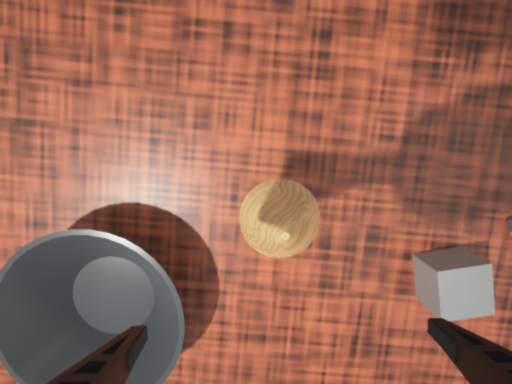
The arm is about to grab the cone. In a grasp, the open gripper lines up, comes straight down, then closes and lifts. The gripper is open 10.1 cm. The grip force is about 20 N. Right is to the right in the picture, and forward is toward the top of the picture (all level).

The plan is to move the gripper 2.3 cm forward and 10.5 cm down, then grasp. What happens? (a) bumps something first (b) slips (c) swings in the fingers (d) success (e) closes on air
b

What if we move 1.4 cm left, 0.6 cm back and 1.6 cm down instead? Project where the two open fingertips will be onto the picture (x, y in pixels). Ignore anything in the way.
(126, 325) and (372, 318)

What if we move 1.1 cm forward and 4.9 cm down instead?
(177, 258) and (379, 252)

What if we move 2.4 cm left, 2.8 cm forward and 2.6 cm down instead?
(108, 237) and (345, 231)
